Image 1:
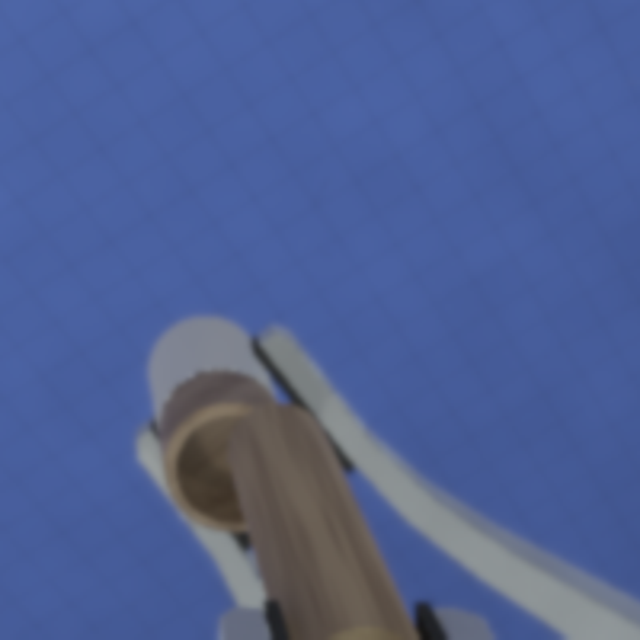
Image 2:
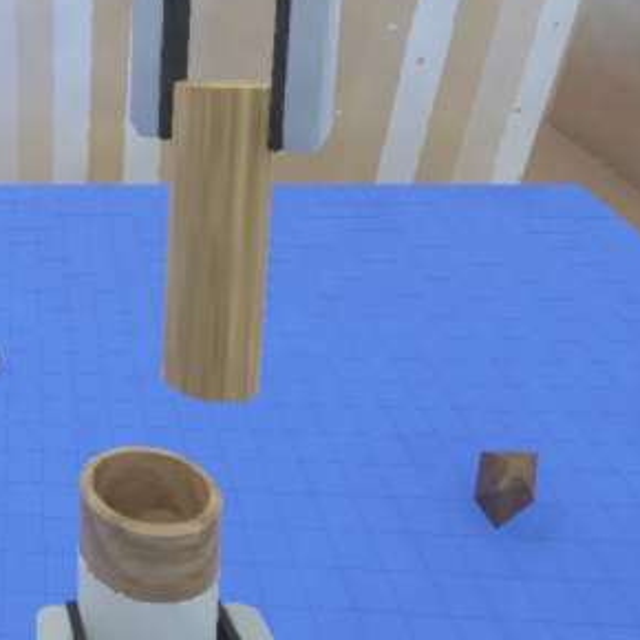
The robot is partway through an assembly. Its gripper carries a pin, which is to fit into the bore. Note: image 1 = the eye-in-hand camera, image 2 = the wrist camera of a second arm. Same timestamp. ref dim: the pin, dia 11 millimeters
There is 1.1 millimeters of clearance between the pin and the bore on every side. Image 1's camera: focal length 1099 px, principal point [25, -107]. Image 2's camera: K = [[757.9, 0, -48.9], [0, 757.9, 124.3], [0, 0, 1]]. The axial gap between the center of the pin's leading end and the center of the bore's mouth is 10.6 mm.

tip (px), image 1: [278, 452]
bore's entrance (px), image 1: [231, 469]
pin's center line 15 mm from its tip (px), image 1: [309, 536]
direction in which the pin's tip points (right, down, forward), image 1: [0.04, -0.02, 1.00]
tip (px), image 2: [209, 380]
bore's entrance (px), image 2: [149, 484]
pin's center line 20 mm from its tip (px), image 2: [217, 216]
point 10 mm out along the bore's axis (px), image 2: [152, 405]
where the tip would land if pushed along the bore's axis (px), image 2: [205, 460]
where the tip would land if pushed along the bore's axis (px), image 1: [261, 401]

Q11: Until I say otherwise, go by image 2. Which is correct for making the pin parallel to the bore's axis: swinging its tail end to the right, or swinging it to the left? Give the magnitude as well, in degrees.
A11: 1° left

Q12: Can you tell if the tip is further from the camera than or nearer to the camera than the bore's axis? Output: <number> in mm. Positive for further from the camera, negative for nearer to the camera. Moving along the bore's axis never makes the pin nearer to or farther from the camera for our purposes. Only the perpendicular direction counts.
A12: 6.6

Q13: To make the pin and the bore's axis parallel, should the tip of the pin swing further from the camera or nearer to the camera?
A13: further

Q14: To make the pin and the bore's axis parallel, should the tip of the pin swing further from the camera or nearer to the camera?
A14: further
